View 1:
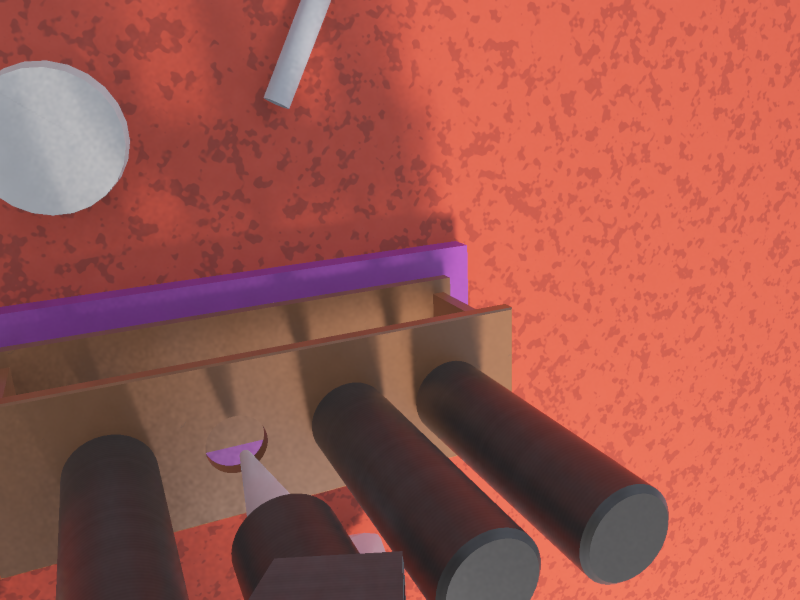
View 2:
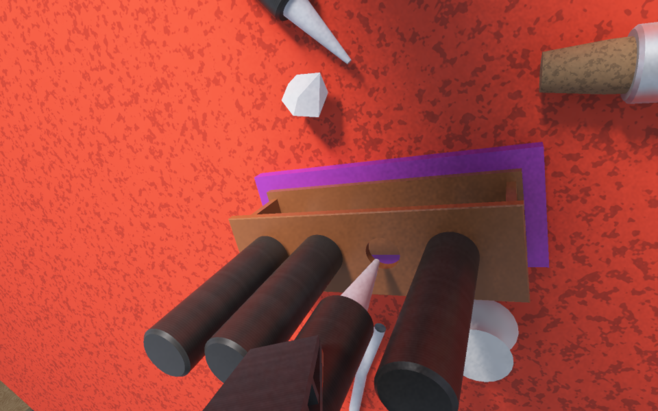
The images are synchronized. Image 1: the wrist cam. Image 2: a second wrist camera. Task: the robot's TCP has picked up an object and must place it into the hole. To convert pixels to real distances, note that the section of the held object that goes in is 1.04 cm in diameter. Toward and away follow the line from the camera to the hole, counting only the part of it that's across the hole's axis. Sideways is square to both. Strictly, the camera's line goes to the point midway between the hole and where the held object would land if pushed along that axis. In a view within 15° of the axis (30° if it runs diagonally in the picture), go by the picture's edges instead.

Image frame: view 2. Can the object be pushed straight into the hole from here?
Yes. It's lined up and straight, so push it straight in.
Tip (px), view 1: (245, 454)
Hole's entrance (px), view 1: (237, 444)
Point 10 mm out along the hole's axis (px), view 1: (248, 468)
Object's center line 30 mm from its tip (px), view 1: (286, 542)
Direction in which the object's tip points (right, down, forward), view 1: [-0.39, -0.24, 0.89]
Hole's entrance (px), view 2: (382, 253)
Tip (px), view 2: (376, 261)
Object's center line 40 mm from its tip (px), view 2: (330, 346)
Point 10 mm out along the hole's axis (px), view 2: (373, 268)
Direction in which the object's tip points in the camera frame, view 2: [0.39, -0.39, 0.83]
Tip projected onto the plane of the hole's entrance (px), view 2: (381, 254)
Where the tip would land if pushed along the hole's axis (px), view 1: (239, 443)
